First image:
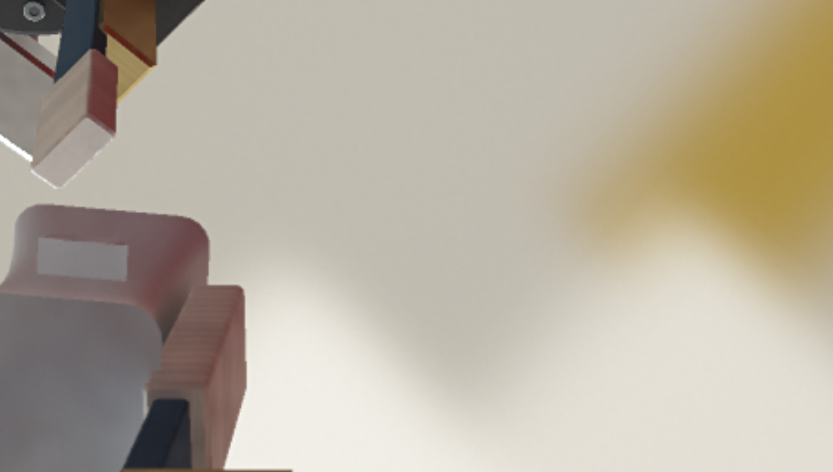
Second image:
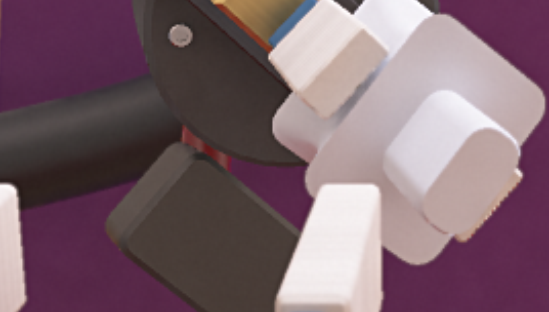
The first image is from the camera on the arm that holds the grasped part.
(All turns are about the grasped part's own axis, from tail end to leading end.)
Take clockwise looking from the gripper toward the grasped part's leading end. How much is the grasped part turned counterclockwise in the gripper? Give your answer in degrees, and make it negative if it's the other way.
-5
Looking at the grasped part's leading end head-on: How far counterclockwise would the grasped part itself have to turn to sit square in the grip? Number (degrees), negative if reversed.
-5
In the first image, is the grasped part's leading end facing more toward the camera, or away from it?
Away
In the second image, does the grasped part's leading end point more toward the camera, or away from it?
Toward
